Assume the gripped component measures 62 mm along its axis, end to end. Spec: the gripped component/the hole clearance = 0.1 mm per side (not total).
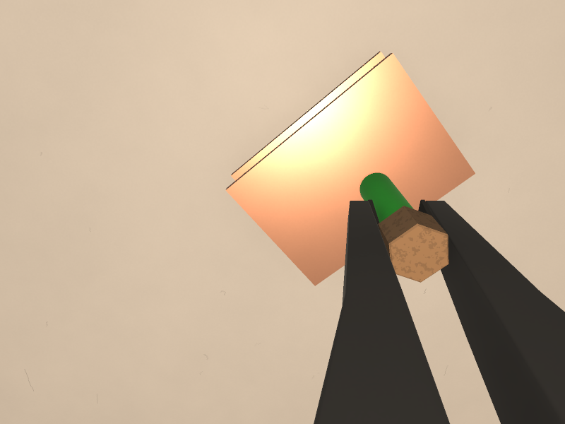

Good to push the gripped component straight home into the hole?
Yes. It's lined up and straight, so push it straight in.
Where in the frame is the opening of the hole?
(375, 187)
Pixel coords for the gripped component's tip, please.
(375, 187)
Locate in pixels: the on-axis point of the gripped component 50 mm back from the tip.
(408, 237)
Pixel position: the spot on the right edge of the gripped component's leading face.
(388, 187)
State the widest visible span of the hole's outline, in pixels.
33 px
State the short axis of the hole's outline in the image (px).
30 px
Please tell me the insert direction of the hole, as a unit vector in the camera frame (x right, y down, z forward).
[0.00, -0.38, 0.93]
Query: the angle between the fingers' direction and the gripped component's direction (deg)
12.7 degrees
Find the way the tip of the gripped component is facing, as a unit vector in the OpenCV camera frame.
[-0.01, -0.37, 0.93]
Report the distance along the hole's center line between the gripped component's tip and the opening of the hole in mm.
0.2 mm
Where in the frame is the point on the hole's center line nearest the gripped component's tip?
(375, 187)
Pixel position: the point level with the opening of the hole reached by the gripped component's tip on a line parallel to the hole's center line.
(375, 187)
